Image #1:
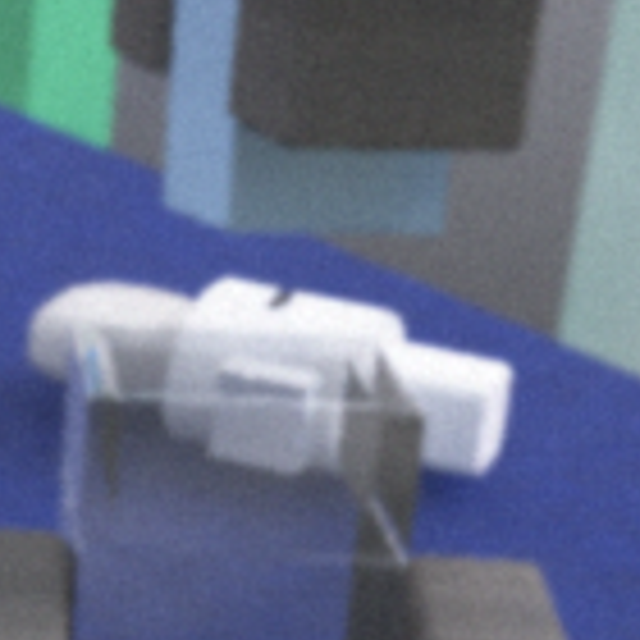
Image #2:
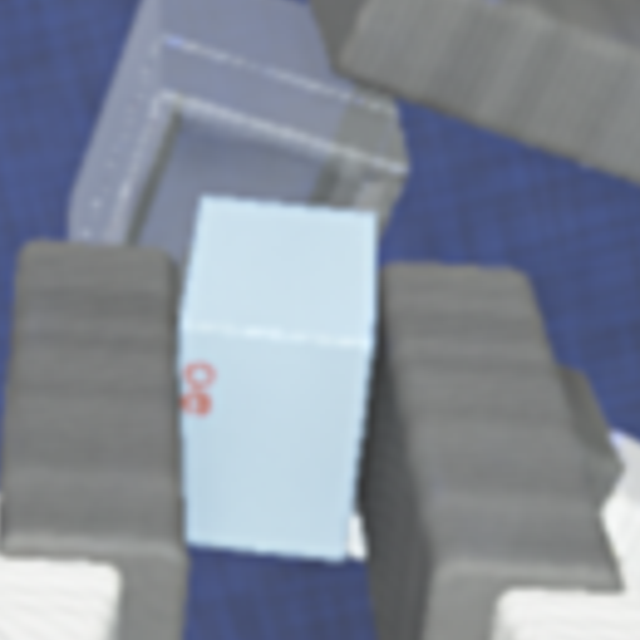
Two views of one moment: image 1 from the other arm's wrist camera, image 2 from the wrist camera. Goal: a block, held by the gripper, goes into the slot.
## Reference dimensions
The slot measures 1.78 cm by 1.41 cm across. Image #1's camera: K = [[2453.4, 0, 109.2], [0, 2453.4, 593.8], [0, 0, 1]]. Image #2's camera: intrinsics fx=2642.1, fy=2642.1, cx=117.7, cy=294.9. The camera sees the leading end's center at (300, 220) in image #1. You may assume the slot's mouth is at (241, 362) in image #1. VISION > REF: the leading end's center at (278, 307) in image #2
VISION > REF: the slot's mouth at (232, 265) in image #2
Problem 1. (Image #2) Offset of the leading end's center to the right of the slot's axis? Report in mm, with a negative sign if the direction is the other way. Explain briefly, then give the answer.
Leading end at (278, 307), slot at (232, 265)
Gap along the axis ≈ 10.8 mm
Pushed straight in, it lands at (271, 240)
Its miss has a component of 40.8 px to the right
Scale that way ≈ 13.58 px/mm
Offset = 40.8 / 13.58 = 3.0 mm
=> +3.0

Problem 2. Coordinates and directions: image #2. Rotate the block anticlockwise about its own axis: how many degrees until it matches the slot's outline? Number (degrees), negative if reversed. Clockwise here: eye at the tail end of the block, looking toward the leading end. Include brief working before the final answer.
Across its leading end, its midline runs from (193, 298) to (363, 316)
Matched to the slot, that would run from (198, 279) to (357, 335)
So it's rolled about 15° anticlockwise
=> -15

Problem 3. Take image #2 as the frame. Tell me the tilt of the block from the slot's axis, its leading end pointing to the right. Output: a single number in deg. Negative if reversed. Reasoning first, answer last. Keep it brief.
Leading end at (278, 307)
20 mm back along its center line: (264, 443)
If it were straight, that would be at (293, 451)
The difference has a component of 27.3 px to the left
At about 15.86 px/mm, that's 27.3 / 15.86 = 1.7 mm
Its tail end leans asin(1.7 / 20) = 5° that way, so its leading end points to the right
=> +5

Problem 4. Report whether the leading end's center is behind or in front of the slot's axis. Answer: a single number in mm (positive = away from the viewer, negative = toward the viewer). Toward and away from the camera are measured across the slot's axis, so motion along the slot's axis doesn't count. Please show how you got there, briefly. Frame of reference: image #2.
Image #2: leading end at (278, 307), slot at (232, 265)
Image #1: leading end at (300, 220), slot at (241, 362)
Let g be the gap along the axis, d the offset away from image #2's camera, and s the offset to the right in image #2
s ≈ 3.0 mm
In image #2 it looks 3.1 mm out along the axis: 0.44 g + 0.9 d - 0.02 s = 3.1
In image #1 it looks 9.9 mm out along the axis: 0.96 g - 0.15 d - 0.23 s = 9.9
Solving: g = 10.8 mm, d = -1.7 mm
=> -1.7
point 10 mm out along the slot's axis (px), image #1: (254, 223)
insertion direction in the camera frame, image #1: [-0.07, 0.93, 0.37]
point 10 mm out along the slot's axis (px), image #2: (237, 328)
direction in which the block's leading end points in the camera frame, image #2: [0.10, -0.42, 0.90]
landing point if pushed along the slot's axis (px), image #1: (285, 372)

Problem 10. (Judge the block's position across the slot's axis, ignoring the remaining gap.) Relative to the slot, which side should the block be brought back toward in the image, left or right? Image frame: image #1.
Left

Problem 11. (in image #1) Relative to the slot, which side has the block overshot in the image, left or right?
Right

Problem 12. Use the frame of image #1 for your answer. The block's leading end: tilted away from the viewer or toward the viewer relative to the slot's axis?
toward
